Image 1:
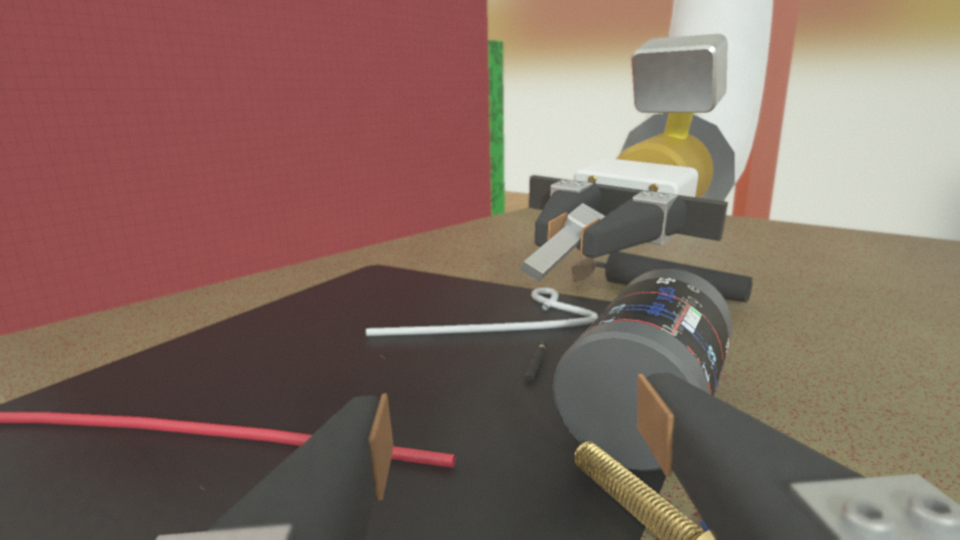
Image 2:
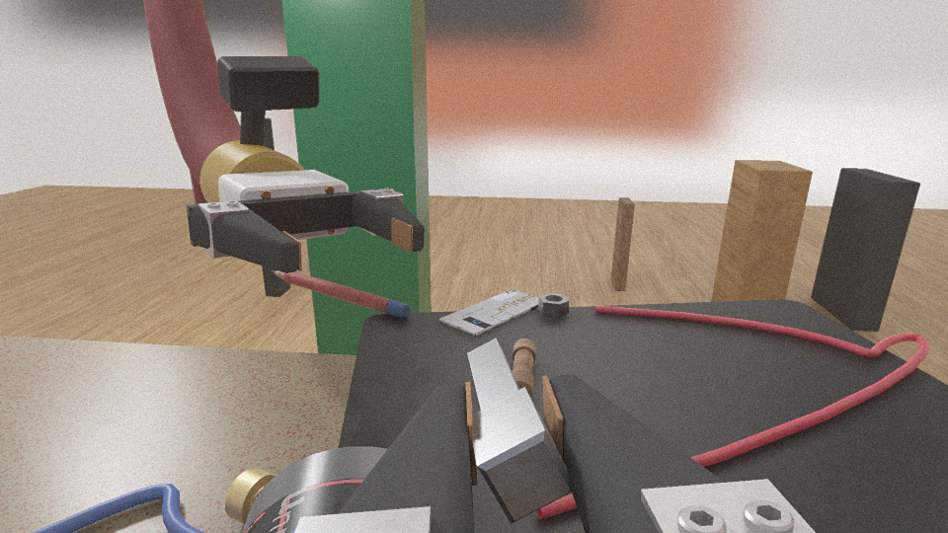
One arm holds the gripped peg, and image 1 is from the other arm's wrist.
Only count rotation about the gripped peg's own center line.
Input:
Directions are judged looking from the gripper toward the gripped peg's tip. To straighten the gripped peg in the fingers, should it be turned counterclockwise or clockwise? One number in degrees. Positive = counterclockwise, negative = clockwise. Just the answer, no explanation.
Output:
-23

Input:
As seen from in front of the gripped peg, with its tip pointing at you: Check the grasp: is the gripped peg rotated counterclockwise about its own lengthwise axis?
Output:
No

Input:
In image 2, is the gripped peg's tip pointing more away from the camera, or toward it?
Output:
Away
